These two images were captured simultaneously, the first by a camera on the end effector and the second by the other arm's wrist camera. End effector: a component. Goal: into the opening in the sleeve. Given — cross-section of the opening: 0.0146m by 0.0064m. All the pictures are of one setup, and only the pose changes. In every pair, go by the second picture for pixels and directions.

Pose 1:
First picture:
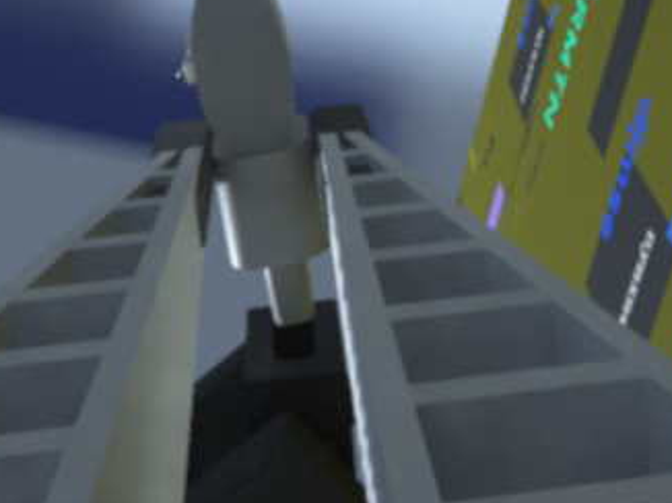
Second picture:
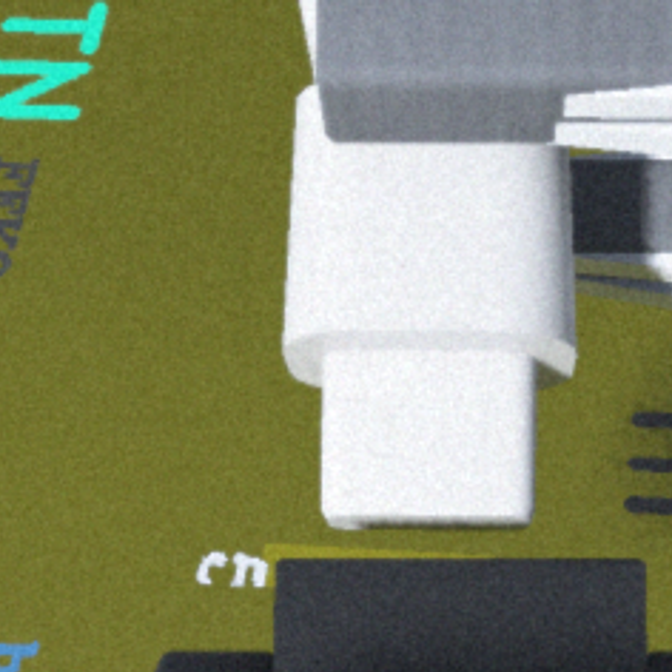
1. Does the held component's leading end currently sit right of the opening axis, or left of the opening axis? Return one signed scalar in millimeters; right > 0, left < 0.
-2.1
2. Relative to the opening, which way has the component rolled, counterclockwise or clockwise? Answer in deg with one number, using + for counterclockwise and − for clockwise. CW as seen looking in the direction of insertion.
0
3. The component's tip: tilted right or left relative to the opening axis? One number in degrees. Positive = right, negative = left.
-1
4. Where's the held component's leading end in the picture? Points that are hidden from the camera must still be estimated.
(428, 522)

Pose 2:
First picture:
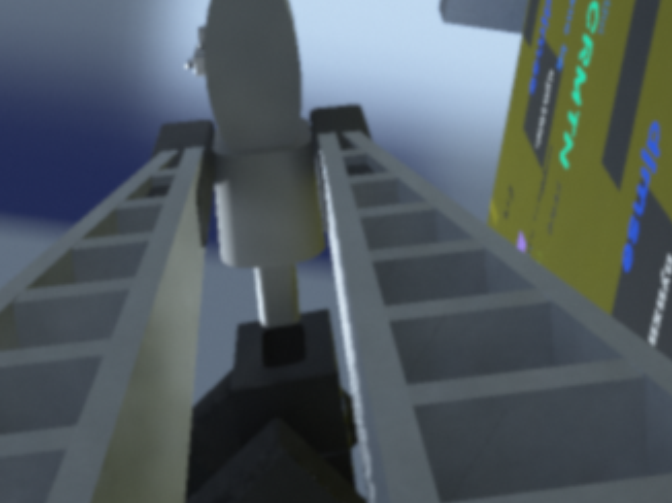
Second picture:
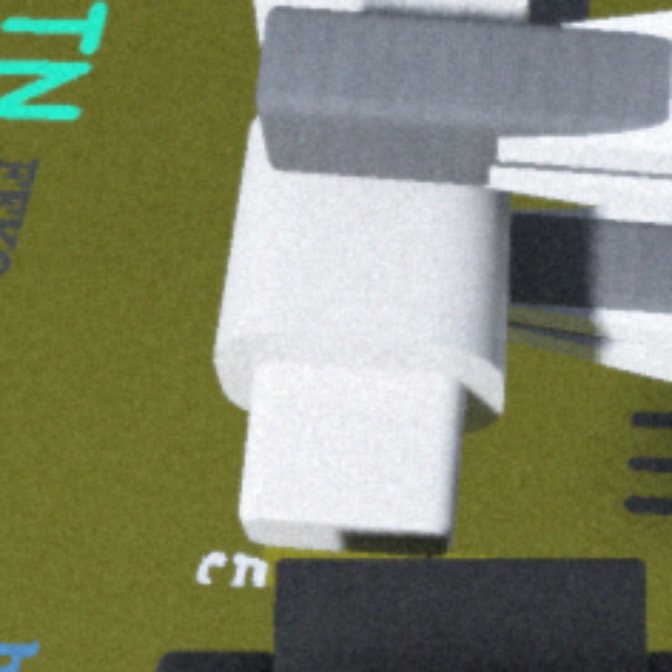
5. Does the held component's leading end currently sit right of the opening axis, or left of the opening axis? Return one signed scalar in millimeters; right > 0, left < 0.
-7.5
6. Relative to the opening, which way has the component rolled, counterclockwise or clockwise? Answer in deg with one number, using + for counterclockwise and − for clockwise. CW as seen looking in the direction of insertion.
0
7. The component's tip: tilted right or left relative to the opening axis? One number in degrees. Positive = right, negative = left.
-5
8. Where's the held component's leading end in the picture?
(346, 538)

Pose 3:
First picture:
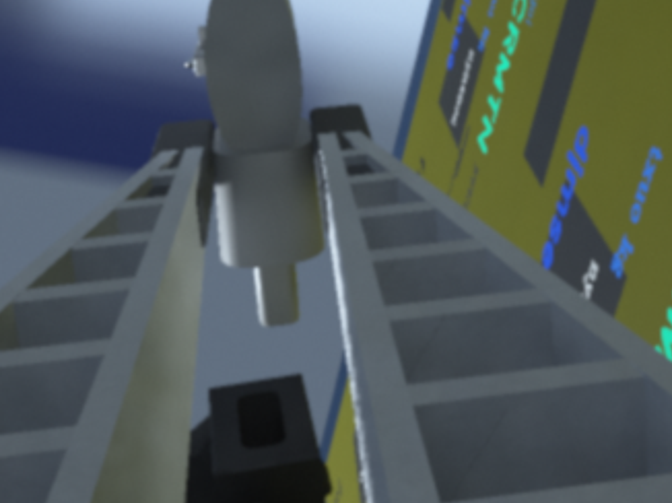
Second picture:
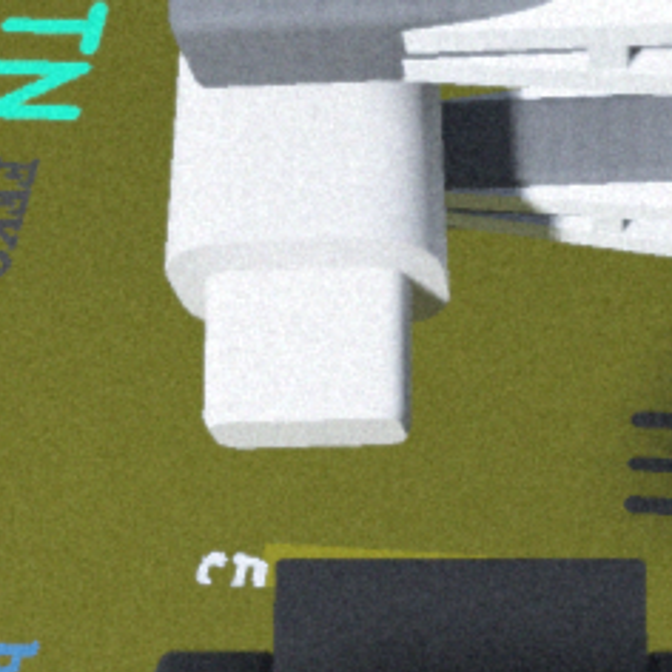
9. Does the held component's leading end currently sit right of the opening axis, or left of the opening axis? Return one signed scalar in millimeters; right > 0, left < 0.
-10.3
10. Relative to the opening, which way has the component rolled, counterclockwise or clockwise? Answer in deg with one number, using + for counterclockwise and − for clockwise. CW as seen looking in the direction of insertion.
-5
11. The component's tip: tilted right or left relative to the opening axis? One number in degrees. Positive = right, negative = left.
0
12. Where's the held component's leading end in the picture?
(308, 433)

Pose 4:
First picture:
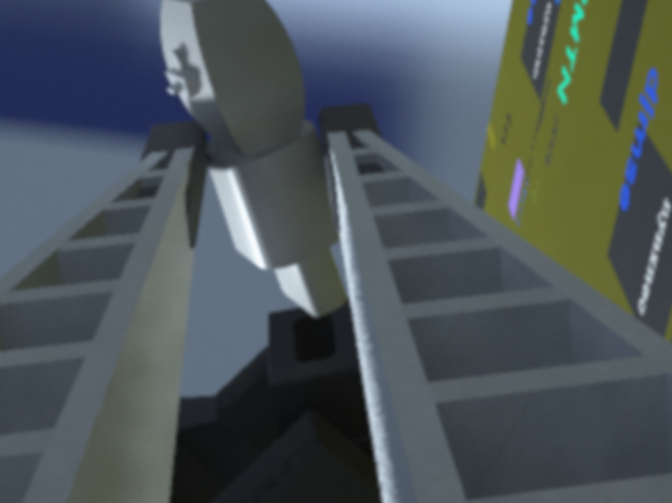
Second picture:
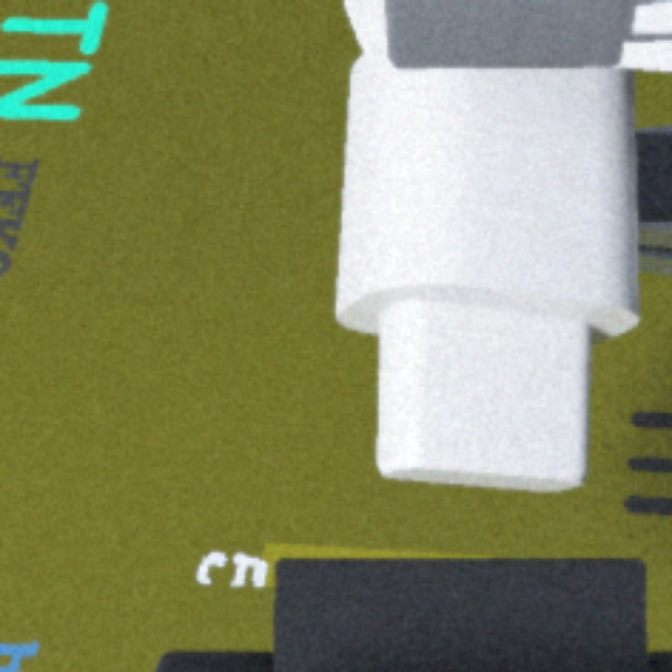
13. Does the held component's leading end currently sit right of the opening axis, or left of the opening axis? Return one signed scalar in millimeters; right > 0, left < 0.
+1.5
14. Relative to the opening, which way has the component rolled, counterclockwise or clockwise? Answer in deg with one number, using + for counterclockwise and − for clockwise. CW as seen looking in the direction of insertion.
+23
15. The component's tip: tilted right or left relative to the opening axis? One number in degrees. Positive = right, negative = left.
-1
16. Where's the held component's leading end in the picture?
(483, 479)

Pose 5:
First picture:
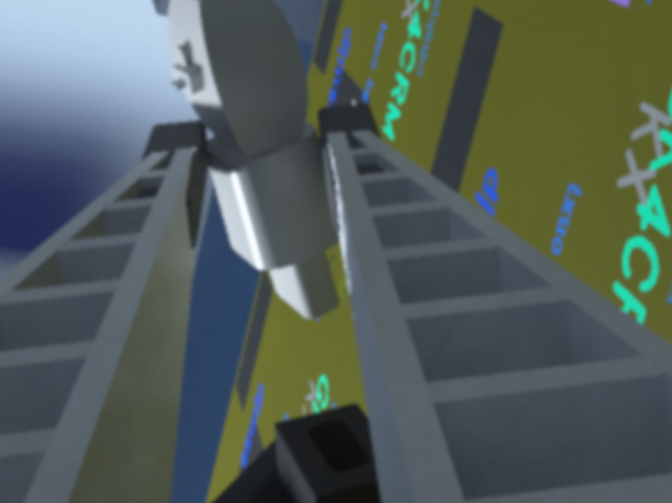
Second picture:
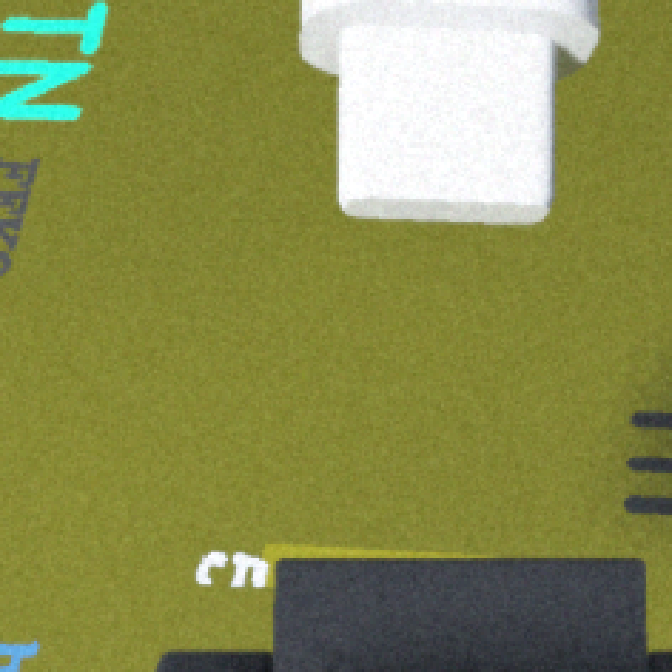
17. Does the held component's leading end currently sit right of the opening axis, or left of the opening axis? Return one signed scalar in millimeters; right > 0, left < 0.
-0.9
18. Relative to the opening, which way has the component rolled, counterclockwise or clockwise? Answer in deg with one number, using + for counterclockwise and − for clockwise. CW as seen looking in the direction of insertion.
+7
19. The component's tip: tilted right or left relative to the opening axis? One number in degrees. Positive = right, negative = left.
0
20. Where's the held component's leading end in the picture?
(446, 210)
